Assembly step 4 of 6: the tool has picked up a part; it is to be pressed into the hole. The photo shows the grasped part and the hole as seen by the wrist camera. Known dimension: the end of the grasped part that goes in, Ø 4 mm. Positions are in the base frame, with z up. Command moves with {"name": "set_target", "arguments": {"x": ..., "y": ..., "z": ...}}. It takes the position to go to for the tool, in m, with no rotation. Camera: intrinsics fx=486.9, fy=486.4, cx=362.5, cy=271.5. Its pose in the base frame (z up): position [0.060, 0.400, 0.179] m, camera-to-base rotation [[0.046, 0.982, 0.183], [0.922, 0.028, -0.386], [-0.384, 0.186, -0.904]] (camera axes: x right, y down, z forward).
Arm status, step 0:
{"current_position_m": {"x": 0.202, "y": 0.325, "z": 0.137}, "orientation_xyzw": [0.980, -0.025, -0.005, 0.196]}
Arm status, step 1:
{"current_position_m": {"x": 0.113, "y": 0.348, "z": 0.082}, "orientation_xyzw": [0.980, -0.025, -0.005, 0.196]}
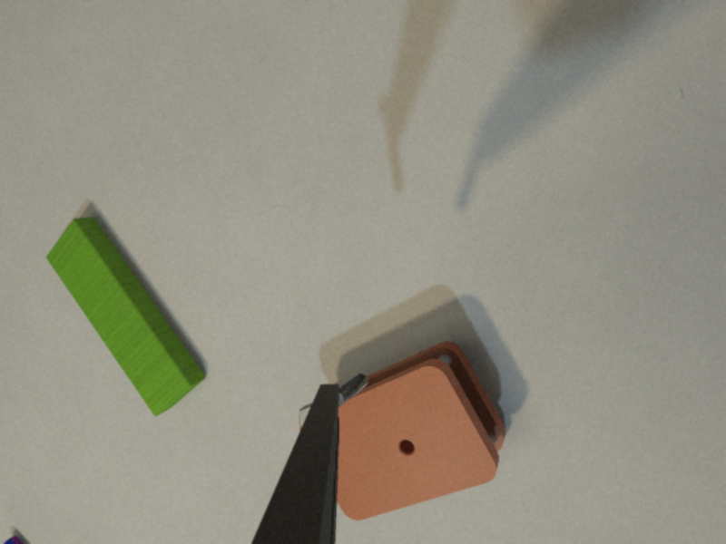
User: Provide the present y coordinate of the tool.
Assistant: 0.348

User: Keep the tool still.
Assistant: {"name": "set_target", "arguments": {"x": 0.113, "y": 0.348, "z": 0.082}}

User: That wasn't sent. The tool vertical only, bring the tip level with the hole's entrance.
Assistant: {"name": "set_target", "arguments": {"x": 0.113, "y": 0.348, "z": 0.049}}

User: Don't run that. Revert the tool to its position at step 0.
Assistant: {"name": "set_target", "arguments": {"x": 0.202, "y": 0.325, "z": 0.137}}
